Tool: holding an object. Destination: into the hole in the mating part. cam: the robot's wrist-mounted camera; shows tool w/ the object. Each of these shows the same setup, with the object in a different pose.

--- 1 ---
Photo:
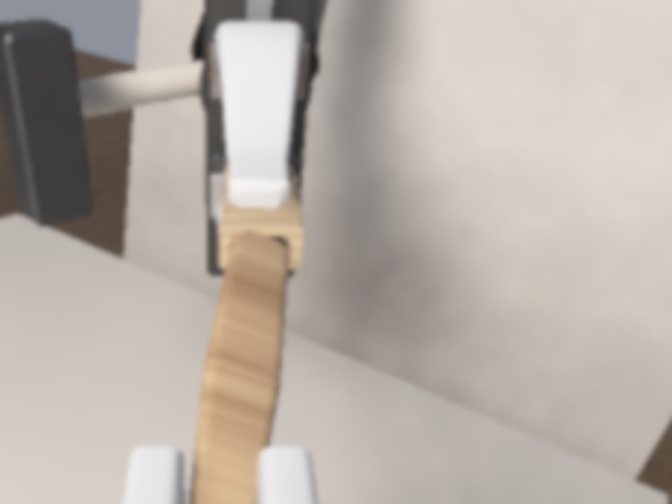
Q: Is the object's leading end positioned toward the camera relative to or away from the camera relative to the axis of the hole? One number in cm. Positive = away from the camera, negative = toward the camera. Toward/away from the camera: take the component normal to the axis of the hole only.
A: -1.0
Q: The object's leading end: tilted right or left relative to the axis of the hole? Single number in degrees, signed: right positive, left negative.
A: 4
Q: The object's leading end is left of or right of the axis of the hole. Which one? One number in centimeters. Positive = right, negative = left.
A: 0.0
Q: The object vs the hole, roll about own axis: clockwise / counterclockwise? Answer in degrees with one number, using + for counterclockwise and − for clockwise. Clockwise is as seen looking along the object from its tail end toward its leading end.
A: -20
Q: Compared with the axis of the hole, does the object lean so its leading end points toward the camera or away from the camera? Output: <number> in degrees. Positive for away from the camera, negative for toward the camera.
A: 0
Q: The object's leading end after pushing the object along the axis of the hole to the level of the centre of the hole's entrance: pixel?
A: (260, 212)

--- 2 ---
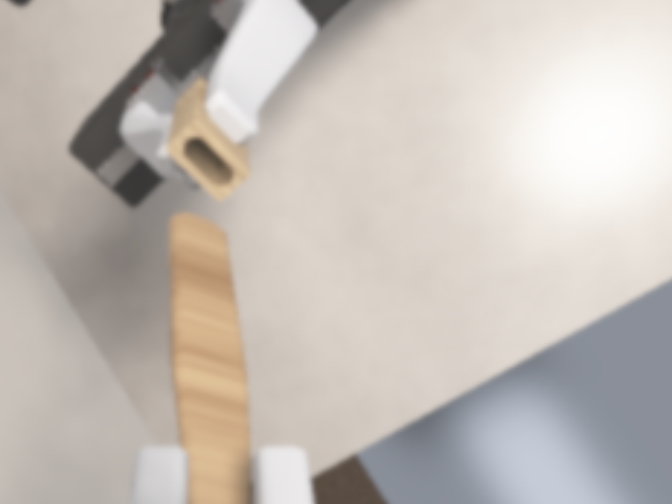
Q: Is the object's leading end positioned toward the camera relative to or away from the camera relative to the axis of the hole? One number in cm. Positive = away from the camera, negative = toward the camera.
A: 0.2
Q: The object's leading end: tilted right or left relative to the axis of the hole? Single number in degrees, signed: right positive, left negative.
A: -4
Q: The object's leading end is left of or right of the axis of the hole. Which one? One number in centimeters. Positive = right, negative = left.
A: -0.2
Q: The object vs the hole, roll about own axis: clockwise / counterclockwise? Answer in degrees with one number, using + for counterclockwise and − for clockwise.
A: 22
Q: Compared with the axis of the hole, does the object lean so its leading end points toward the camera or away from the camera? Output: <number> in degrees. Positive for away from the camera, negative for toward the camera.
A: -3
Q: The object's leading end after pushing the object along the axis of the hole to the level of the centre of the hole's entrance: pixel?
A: (201, 167)

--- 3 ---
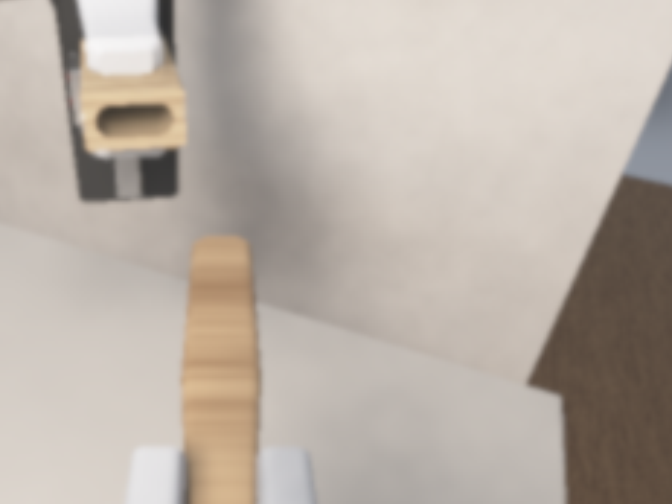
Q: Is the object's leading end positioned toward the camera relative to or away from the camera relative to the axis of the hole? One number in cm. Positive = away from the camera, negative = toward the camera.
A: 3.1
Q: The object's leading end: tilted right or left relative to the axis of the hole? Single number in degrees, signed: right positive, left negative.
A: 8
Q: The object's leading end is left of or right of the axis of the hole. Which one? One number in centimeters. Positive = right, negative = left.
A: 1.2
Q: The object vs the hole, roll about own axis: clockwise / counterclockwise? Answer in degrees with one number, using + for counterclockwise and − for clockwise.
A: 0
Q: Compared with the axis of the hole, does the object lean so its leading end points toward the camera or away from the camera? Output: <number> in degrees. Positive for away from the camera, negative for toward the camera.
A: 4
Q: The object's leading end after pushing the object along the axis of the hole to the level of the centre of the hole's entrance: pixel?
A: (220, 235)

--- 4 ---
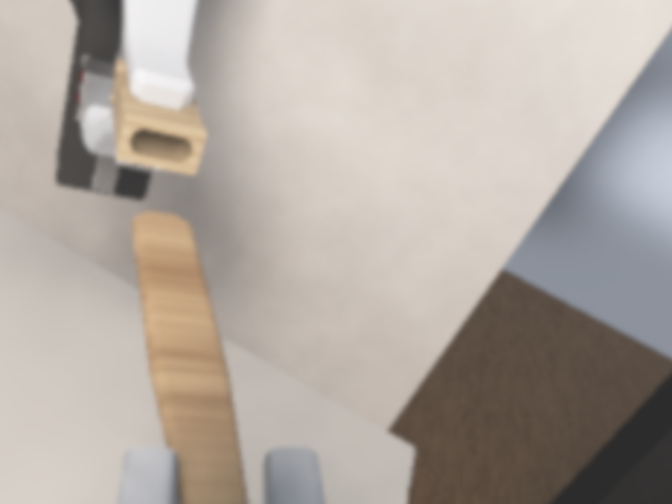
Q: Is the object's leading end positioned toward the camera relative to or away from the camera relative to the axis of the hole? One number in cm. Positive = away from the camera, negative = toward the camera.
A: 0.4
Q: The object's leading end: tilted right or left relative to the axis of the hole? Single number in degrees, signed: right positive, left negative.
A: 0
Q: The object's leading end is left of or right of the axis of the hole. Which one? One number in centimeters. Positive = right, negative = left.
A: -0.4
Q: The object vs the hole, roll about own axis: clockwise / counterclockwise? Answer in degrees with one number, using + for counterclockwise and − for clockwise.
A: 2
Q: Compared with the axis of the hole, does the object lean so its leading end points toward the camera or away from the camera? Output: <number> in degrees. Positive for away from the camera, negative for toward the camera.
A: 0
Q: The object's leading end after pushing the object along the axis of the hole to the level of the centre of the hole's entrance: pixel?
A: (150, 165)

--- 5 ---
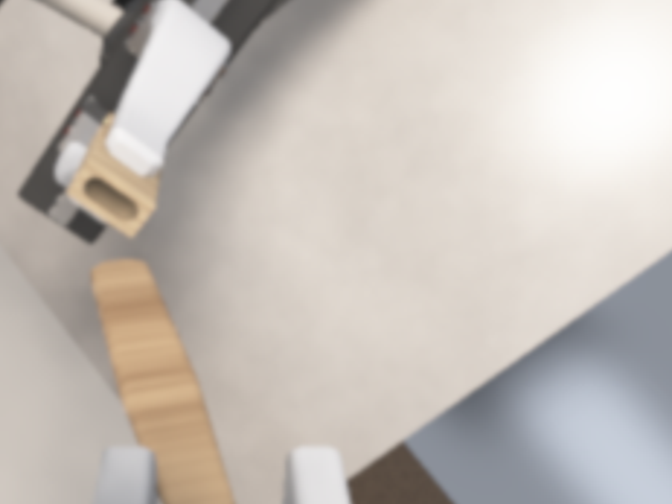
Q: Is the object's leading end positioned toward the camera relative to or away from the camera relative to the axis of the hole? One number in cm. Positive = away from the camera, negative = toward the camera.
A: 0.2
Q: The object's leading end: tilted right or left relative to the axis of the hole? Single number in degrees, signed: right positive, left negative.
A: -13
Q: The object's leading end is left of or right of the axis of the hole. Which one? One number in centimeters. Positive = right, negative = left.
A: 0.6
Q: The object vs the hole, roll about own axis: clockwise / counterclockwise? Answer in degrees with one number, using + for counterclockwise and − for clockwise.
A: 38
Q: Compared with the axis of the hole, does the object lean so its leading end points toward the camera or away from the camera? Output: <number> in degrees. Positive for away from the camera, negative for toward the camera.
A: 8
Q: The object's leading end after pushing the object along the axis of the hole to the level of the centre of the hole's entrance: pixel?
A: (130, 213)

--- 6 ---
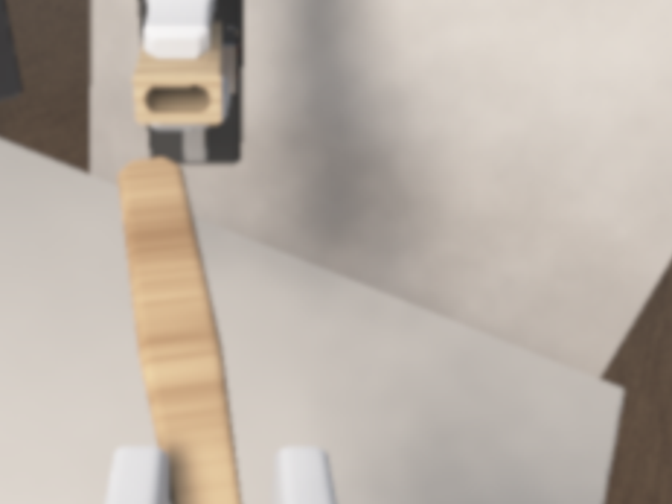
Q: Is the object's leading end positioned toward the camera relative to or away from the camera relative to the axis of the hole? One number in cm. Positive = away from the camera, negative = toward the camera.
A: 0.3
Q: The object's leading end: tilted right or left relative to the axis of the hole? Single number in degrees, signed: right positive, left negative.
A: -11
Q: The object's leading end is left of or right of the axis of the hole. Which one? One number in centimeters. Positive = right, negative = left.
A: -0.4
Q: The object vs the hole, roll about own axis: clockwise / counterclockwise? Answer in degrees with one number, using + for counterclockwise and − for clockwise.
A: 0
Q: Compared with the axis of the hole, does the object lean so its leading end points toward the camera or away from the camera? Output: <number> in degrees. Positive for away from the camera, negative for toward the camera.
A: -7
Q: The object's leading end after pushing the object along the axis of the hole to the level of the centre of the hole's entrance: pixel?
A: (158, 109)

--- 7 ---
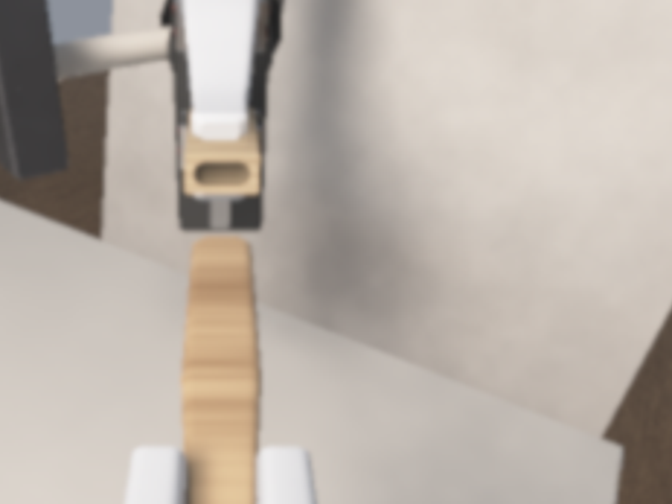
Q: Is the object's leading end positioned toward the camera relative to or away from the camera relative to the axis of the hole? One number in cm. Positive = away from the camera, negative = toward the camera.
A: 0.0
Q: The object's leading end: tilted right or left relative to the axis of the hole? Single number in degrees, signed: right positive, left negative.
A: 0
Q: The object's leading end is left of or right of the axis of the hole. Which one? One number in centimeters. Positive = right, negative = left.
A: 0.0
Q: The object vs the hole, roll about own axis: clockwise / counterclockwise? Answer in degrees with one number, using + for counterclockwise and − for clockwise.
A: 0
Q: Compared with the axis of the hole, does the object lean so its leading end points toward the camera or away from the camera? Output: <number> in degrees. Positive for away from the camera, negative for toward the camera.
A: 0
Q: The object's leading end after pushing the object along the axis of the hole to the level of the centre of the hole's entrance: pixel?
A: (222, 174)
